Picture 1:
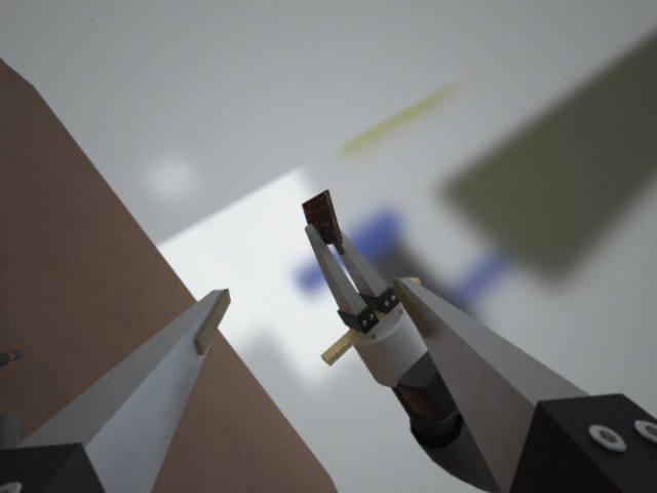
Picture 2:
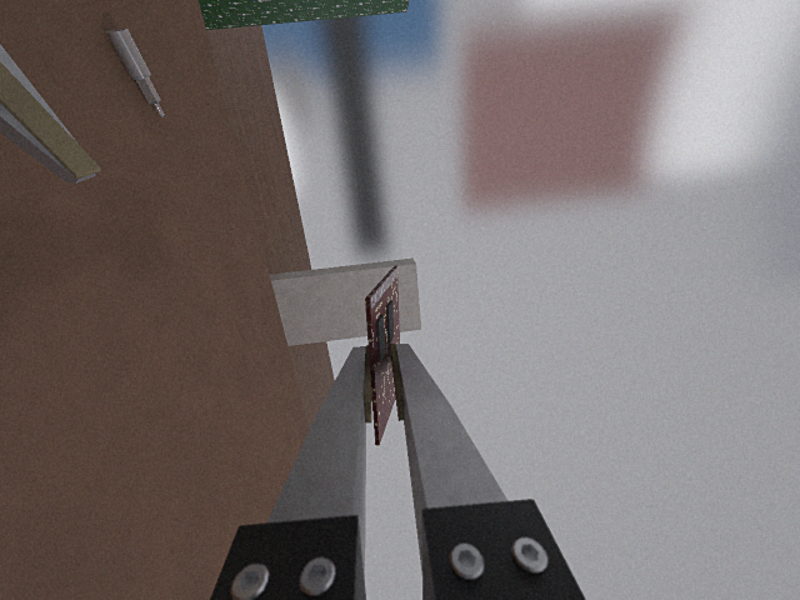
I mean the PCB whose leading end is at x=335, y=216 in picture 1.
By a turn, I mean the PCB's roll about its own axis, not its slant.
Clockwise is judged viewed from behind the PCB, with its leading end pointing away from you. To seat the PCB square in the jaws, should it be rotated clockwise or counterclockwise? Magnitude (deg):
16° clockwise
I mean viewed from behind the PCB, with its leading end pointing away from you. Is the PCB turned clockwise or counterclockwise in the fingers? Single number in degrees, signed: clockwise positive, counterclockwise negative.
-16
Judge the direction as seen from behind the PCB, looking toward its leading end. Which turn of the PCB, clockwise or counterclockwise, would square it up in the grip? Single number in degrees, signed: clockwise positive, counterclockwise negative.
+16
